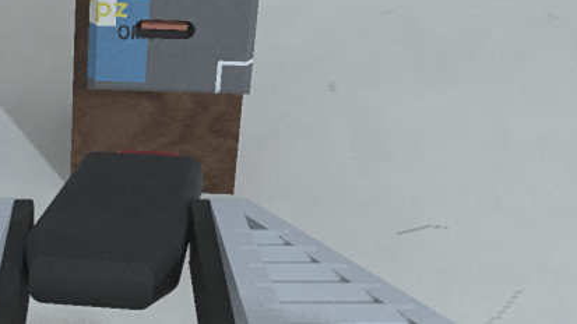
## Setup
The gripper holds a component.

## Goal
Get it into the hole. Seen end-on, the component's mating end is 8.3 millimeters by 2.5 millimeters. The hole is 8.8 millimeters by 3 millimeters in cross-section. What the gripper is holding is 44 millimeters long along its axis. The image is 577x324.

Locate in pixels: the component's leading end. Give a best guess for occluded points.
x=148, y=161

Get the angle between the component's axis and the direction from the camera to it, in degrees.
14.1 degrees

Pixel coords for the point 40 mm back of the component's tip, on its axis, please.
x=98, y=267

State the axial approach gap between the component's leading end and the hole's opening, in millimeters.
34.1 mm

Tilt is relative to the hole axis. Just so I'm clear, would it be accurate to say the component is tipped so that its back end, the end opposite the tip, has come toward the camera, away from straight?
Yes

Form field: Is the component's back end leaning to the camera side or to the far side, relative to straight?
The back end leans 21.0° to the camera side.

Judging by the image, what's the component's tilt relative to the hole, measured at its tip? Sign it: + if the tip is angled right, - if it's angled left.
6.3°

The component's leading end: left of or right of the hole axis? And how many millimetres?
Left, 3.3 mm

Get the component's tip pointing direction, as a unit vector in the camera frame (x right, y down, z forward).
[0.14, -0.04, 0.99]

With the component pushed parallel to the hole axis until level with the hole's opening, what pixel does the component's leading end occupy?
x=142, y=29

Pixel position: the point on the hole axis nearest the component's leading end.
x=176, y=160

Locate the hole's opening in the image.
x=164, y=29
